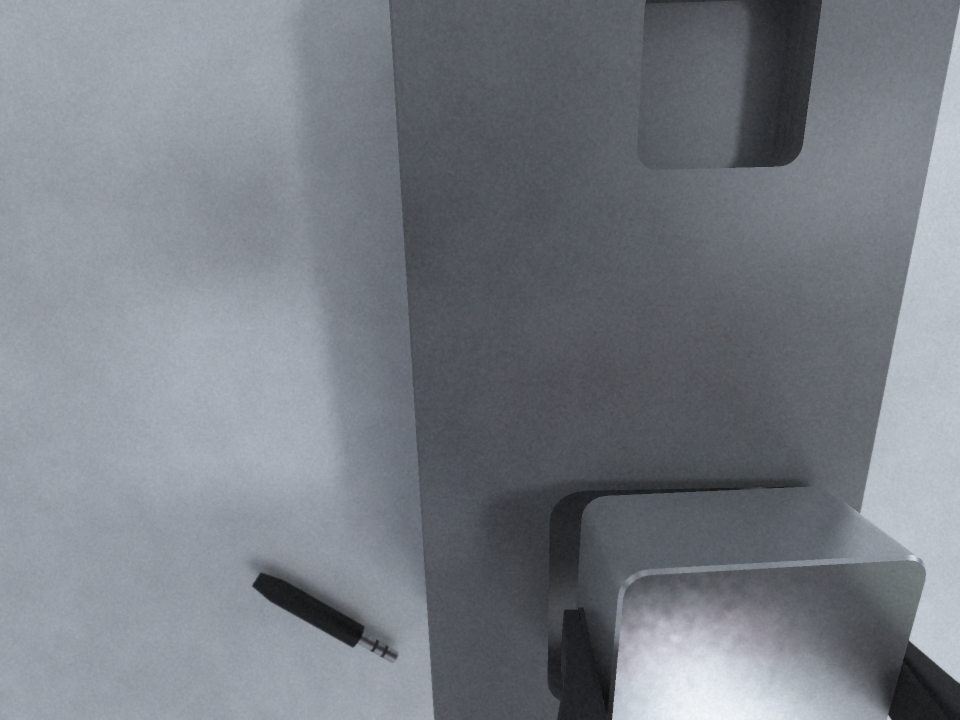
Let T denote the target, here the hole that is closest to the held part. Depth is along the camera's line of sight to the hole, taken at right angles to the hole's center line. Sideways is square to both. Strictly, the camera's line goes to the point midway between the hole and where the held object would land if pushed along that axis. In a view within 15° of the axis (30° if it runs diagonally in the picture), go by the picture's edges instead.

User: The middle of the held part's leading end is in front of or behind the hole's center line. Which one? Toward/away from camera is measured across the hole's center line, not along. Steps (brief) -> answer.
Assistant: Leading end at (696, 599), hole at (677, 603)
Gap along the axis ≈ 5.2 mm
Pushed straight in, it lands at (687, 582)
Its miss has a component of 15.4 px toward the viewer
Scale that way ≈ 3.71 px/mm
Offset = 15.4 / 3.71 = 4.2 mm
=> In front

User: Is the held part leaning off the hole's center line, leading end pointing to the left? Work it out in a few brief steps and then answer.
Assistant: Leading end at (696, 599)
20 mm back along its center line: (747, 677)
If it were straight, that would be at (738, 677)
The difference has a component of 8.8 px to the right
At about 5.71 px/mm, that's 8.8 / 5.71 = 1.5 mm
Its tail end leans asin(1.5 / 20) = 4° that way, so its leading end points to the left
=> Yes

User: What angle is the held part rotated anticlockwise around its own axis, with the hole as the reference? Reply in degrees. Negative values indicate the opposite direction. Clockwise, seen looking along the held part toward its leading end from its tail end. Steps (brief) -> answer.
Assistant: Across its leading end, its midline runs from (578, 606) to (810, 591)
Matched to the hole, that would run from (578, 608) to (810, 589)
So it's rolled about 1° clockwise
=> -1

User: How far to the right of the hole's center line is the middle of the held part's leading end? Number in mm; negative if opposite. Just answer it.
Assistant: +4.1

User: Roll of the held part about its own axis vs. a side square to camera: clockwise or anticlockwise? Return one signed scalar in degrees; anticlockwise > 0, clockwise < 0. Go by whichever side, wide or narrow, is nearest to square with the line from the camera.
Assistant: -33

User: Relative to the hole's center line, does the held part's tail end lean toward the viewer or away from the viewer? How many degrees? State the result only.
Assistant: 2 degrees away

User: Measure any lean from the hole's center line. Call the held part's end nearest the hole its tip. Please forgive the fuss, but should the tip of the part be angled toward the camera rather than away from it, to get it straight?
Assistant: No

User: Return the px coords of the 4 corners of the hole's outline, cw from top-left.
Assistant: (549, 491), (826, 485), (789, 701), (547, 705)

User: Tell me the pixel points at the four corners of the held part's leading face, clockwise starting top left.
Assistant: (584, 497), (831, 486), (790, 685), (572, 701)

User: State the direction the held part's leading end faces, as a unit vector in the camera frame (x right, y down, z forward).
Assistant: [-0.09, -0.29, 0.95]

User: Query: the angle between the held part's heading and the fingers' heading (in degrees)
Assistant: 9

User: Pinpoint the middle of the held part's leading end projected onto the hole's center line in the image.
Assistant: (685, 620)
